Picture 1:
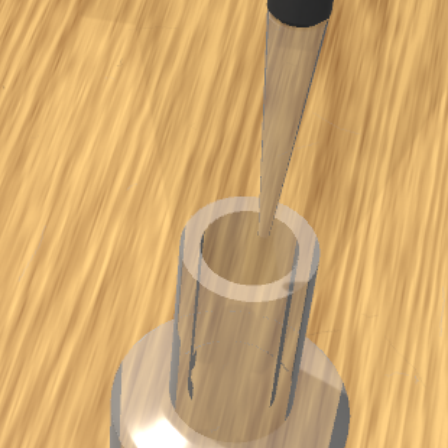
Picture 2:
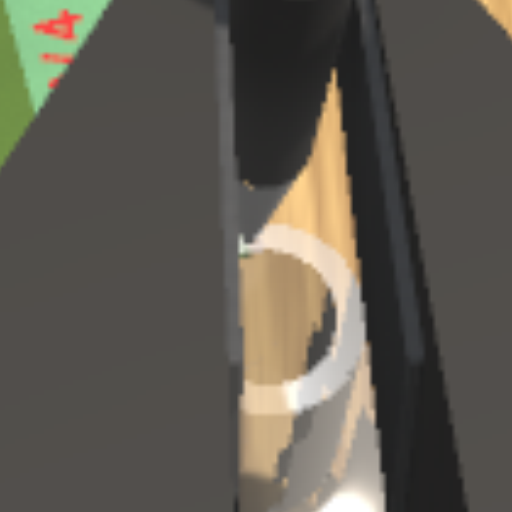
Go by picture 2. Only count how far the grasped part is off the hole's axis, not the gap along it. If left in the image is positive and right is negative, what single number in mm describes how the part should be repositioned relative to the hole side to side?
-2 mm
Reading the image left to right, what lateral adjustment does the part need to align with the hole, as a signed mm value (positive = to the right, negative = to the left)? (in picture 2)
+2 mm
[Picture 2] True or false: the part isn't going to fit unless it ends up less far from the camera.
True
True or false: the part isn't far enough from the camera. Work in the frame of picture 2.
False
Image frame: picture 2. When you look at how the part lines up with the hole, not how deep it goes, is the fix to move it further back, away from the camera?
No
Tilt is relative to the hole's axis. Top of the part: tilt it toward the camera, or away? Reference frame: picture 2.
Away
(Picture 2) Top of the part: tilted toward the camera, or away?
Toward
